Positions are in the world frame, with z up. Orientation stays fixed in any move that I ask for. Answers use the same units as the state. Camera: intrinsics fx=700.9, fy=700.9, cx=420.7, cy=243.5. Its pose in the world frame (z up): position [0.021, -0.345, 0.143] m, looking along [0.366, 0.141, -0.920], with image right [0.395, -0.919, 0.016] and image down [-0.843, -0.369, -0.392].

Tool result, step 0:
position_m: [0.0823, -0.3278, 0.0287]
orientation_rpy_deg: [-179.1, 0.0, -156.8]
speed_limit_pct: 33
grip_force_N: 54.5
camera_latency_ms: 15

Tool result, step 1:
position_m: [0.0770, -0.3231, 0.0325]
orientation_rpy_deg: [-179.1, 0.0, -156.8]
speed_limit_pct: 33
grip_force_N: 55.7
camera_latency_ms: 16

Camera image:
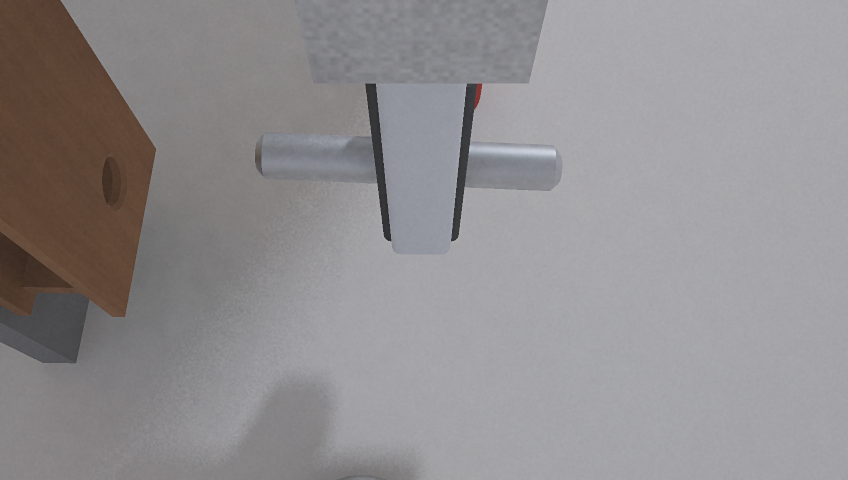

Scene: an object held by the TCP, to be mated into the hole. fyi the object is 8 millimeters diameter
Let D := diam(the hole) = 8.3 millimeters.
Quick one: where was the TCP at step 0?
[0.0823, -0.3278, 0.0287]
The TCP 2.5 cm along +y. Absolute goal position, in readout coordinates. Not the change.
[0.0770, -0.2981, 0.0325]
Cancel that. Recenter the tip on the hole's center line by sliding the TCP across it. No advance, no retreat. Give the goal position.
[0.0716, -0.3253, 0.0329]
